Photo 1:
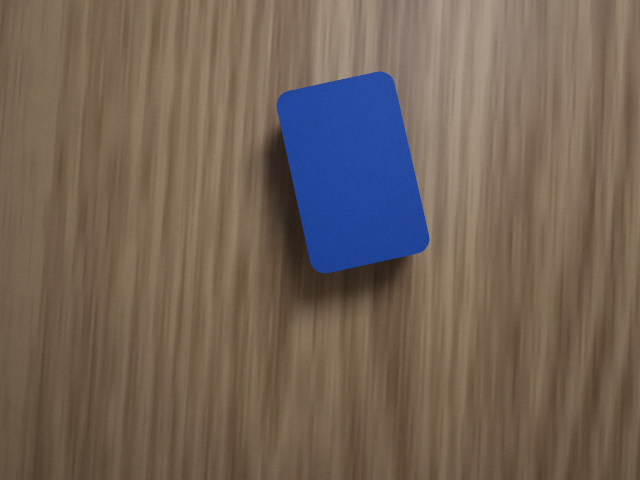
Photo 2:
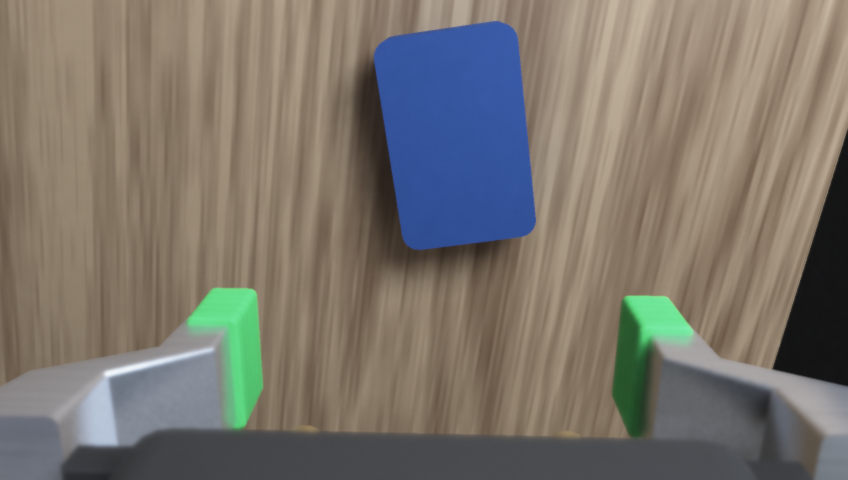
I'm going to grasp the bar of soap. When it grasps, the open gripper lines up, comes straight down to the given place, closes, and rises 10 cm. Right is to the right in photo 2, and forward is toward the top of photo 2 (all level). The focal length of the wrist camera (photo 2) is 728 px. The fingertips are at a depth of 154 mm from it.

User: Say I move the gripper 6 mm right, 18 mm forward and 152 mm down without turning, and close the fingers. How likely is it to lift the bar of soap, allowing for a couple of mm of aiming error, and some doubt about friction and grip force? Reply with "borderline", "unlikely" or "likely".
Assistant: likely

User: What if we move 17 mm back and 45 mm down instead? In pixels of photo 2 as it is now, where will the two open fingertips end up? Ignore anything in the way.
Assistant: (303, 323) and (574, 328)

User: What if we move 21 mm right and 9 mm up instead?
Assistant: (354, 363) and (734, 371)

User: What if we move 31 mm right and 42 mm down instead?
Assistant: (413, 272) and (697, 277)

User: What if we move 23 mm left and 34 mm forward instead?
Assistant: (133, 183) and (512, 189)
